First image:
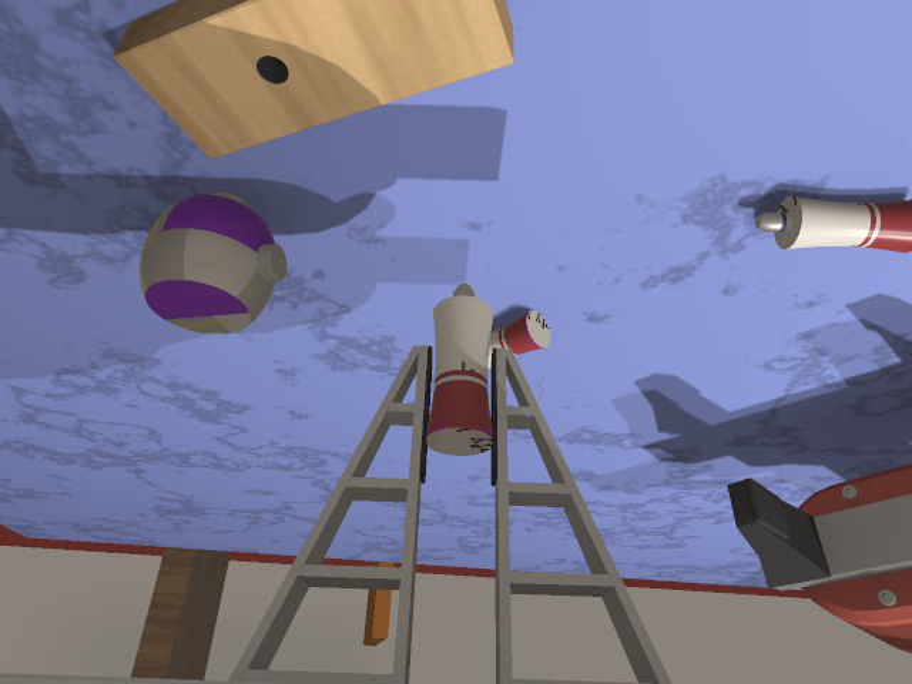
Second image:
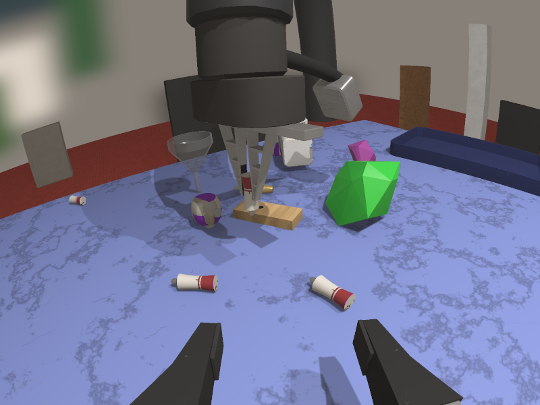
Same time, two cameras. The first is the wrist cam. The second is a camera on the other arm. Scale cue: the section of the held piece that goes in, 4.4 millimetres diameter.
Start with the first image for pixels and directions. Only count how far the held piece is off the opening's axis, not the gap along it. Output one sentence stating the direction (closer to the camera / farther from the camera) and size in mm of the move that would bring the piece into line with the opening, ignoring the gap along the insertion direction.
Move it 27 mm closer to the camera.

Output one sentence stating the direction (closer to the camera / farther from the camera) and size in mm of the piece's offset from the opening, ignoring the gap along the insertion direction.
The piece is 27 mm farther from the camera.

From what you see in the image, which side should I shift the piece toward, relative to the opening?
The left

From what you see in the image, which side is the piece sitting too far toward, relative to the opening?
The right

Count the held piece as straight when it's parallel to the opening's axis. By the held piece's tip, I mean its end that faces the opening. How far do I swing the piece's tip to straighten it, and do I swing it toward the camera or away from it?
3°, toward the camera
